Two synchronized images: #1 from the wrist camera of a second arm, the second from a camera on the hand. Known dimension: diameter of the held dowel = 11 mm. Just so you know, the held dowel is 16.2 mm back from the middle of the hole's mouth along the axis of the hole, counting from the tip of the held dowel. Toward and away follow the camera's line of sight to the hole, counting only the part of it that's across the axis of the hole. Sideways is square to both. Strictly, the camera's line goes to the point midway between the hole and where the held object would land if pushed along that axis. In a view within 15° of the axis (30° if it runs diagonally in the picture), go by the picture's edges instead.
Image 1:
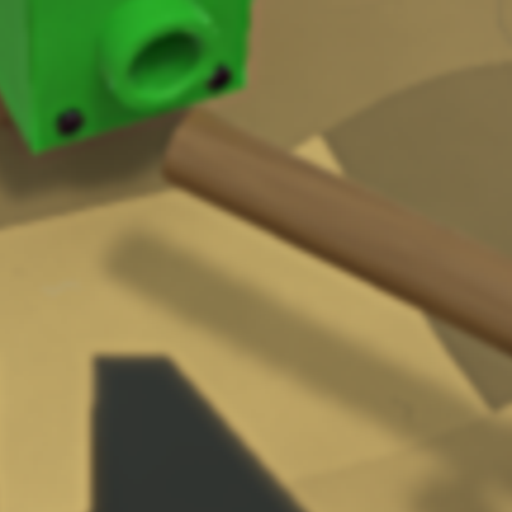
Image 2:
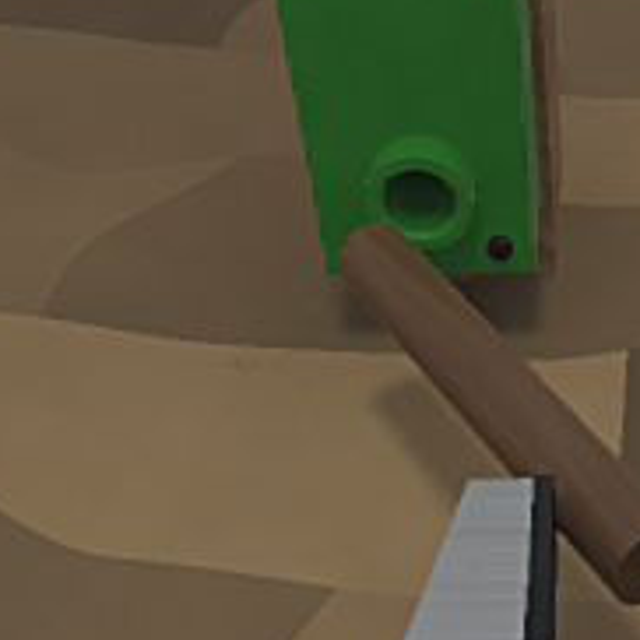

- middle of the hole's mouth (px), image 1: (168, 65)
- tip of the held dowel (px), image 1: (185, 146)
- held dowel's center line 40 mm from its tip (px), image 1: (452, 278)
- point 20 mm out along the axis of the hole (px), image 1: (230, 162)
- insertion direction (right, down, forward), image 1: [-0.37, -0.67, 0.65]
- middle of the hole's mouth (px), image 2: (418, 205)
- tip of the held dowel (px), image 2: (373, 256)
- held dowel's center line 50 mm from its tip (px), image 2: (544, 445)
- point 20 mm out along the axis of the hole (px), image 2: (405, 280)
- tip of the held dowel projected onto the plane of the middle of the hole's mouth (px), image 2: (385, 196)
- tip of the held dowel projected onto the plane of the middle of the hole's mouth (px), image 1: (136, 67)
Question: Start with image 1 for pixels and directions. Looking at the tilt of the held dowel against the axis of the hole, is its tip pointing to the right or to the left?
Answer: left
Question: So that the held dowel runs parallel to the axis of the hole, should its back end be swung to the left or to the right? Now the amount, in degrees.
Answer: left, 29 deg
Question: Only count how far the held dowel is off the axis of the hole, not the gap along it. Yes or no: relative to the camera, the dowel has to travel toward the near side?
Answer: No
